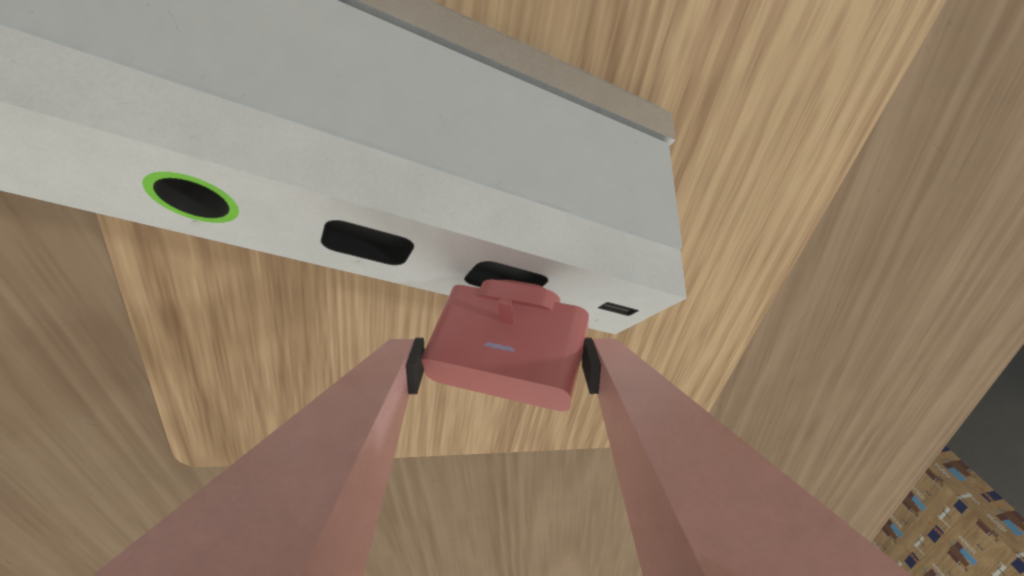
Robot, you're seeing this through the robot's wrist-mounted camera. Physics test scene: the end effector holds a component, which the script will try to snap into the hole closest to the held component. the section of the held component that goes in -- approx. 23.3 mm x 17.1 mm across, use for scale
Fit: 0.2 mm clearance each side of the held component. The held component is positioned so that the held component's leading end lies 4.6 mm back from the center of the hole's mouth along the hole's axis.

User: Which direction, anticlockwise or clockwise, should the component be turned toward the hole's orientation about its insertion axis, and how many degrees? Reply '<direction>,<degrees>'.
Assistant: clockwise,32

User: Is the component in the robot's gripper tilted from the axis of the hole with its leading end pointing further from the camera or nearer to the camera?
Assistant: Further

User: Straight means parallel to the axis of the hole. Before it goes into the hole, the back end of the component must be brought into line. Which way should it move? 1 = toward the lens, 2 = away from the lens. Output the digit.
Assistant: 2

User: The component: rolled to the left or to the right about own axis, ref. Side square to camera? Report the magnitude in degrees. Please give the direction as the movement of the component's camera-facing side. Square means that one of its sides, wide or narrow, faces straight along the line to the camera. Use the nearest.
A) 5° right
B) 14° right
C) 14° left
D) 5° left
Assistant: C

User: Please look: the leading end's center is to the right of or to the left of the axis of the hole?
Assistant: Right

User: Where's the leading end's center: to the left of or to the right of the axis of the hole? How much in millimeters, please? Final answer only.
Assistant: 5.8 mm right

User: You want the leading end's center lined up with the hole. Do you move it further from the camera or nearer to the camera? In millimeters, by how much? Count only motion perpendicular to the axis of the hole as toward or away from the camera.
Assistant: 2.0 mm further

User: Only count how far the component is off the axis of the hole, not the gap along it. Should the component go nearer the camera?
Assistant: No

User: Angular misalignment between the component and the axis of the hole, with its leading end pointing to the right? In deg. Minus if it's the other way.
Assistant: +14

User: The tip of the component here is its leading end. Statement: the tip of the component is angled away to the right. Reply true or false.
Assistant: true

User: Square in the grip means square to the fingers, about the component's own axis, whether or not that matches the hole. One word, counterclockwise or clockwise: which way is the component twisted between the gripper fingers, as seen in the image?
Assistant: counterclockwise
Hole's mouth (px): [506, 280]
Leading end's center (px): [524, 291]
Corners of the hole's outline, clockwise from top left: [481, 258], [554, 277], [527, 299], [459, 282]
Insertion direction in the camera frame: [0.04, -0.90, 0.44]
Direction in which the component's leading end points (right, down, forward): [0.28, -0.78, 0.56]
